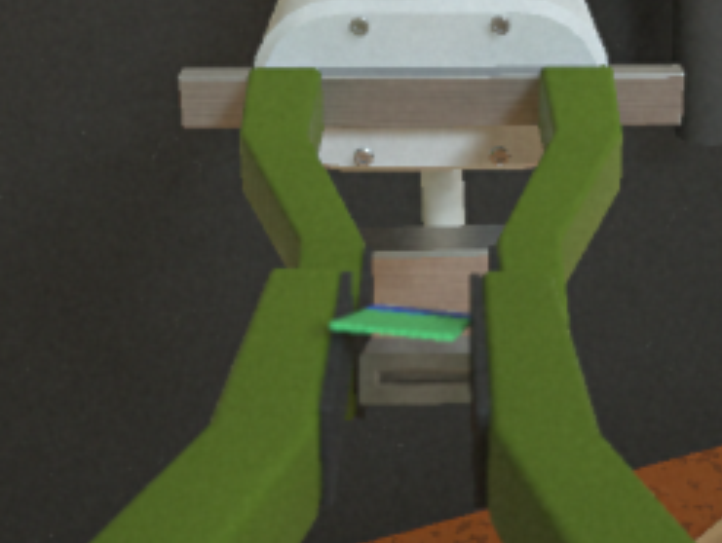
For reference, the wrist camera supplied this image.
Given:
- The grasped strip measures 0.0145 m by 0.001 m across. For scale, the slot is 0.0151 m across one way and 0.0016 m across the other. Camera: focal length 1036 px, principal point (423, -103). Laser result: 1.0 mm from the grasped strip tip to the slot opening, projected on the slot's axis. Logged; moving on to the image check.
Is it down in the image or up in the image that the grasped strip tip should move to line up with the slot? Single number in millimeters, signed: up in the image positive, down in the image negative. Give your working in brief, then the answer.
Leading end at (428, 311), slot at (429, 378)
Gap along the axis ≈ 1.0 mm
Pushed straight in, it lands at (428, 310)
Its miss has a component of 67.3 px up in the image
Scale that way ≈ 7.41 px/mm
Offset = 67.3 / 7.41 = 9.1 mm
Final answer: -9.1
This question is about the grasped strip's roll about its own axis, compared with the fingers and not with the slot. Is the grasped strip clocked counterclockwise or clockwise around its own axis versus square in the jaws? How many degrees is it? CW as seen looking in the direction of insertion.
4° clockwise
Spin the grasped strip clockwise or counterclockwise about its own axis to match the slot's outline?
counterclockwise
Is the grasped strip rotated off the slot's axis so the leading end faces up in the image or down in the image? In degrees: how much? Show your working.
Leading end at (428, 311)
30 mm back along its center line: (395, 329)
If it were straight, that would be at (426, 330)
The difference has a component of 0.9 px up in the image
At about 9.06 px/mm, that's 0.9 / 9.06 = 0.1 mm
Its back end leans asin(0.1 / 30) = 0° that way
Final answer: 0°
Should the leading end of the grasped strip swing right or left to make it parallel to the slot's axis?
left
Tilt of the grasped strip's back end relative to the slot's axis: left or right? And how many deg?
7° left
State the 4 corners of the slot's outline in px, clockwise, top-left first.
(377, 372), (481, 371), (482, 383), (377, 384)
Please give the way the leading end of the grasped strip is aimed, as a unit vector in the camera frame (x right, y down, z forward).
[0.14, 0.30, 0.94]
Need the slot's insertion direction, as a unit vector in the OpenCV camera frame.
[0.01, 0.30, 0.95]
